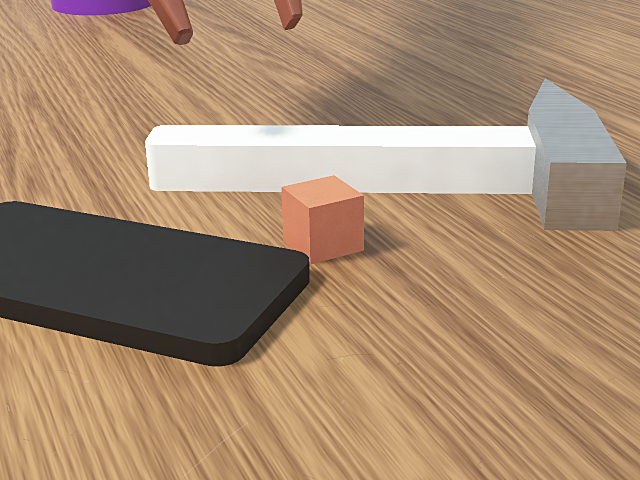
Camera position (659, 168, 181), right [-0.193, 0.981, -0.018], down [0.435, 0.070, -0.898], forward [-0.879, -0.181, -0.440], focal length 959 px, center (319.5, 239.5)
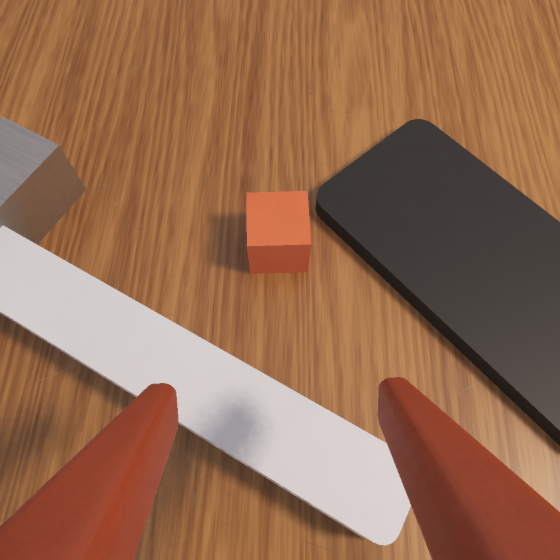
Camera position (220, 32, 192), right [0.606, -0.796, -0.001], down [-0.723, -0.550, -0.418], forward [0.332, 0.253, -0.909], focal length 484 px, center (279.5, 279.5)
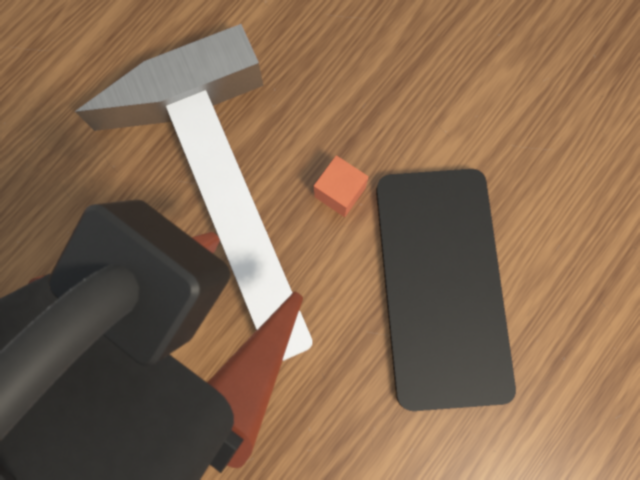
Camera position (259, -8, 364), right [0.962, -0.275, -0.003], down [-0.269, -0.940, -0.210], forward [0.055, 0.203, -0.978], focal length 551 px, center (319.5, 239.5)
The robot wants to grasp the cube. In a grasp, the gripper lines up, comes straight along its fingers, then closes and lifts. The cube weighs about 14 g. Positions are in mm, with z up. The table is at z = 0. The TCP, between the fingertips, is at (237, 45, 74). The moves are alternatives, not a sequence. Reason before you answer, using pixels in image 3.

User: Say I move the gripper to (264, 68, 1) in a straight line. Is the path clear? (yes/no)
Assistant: Path of the gripper's tip: (253, 271) to (297, 245)
Height above the table: 74 mm to 1 mm
After 53 mm, a finger hits the hammer at (247, 236).
Answer: no

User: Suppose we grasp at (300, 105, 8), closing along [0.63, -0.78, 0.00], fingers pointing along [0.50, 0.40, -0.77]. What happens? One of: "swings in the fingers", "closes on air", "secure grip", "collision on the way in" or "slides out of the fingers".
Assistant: Open fingertips: (304, 158) and (362, 197)
Their height above the table: 8 mm
Way in: clear.
The fingers overlap it by 24 mm from their tips.
Width at the pads: 24 mm
Once gripped, the pads press on it head-on.
Weight: about 14 g
Center of mass: (340, 187)
The pads can hold that.
Answer: secure grip

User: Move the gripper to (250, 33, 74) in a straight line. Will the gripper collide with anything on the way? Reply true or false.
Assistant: Path of the gripper's tip: (253, 271) to (282, 287)
Height above the table: 74 mm to 74 mm
Nothing is in the way.
Answer: false

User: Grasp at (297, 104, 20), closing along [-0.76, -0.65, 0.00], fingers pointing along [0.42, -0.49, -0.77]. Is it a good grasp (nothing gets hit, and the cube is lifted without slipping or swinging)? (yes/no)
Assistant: Open fingertips: (309, 202) and (349, 144)
Their height above the table: 20 mm
Way in: clear.
The fingers overlap it by 5 mm from their tips.
Width at the pads: 24 mm
Once gripped, the pads press on it head-on.
Weight: about 14 g
Center of mass: (340, 187)
The pads can hold that.
Answer: yes

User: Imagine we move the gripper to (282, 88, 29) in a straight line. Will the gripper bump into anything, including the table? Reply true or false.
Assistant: Path of the gripper's tip: (253, 271) to (313, 198)
Height above the table: 74 mm to 29 mm
Nothing is in the way.
Answer: false

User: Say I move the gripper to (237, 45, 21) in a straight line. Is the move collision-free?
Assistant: Path of the gripper's tip: (253, 271) to (263, 284)
Height above the table: 74 mm to 21 mm
After 47 mm, a finger hits the hammer at (292, 313).
Answer: No

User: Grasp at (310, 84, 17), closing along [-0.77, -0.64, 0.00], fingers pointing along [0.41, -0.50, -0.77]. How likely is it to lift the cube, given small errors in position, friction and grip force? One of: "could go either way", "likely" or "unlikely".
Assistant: Open fingertips: (336, 227) and (377, 169)
Their height above the table: 17 mm
Way in: clear.
The fingers overlap it by 17 mm from their tips.
Width at the pads: 24 mm
Once gripped, the pads press on it head-on.
Weight: about 14 g
Center of mass: (340, 187)
The pads can hold that.
Answer: likely

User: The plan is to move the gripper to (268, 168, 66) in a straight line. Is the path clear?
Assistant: Path of the gripper's tip: (253, 271) to (254, 62)
Height above the table: 74 mm to 66 mm
Nothing is in the way.
Answer: Yes.
